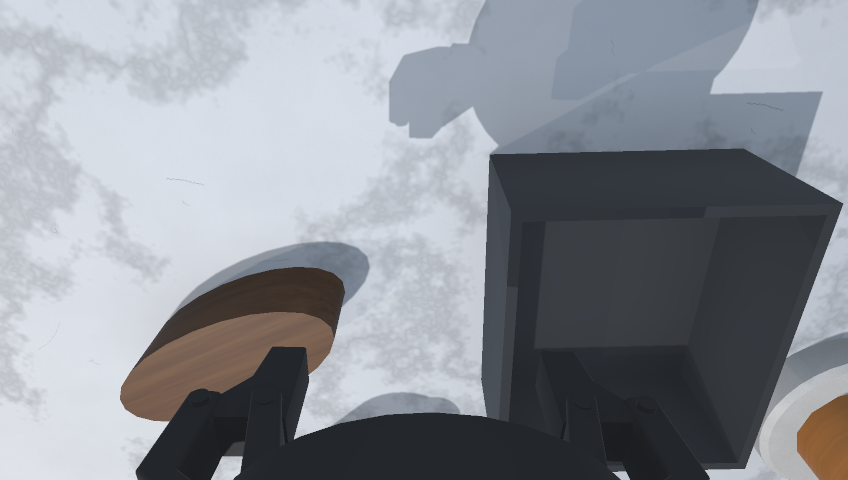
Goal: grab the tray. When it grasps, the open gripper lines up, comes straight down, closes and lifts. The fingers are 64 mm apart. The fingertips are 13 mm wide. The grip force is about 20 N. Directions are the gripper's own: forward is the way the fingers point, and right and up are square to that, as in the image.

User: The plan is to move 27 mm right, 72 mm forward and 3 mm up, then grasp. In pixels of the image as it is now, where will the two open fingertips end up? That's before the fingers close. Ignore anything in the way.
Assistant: (409, 238) and (569, 242)

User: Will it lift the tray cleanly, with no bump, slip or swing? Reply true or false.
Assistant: true

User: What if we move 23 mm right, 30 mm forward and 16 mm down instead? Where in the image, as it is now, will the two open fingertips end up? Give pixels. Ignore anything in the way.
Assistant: (394, 345) and (579, 348)

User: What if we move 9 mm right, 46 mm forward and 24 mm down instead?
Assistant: (358, 333) and (528, 336)
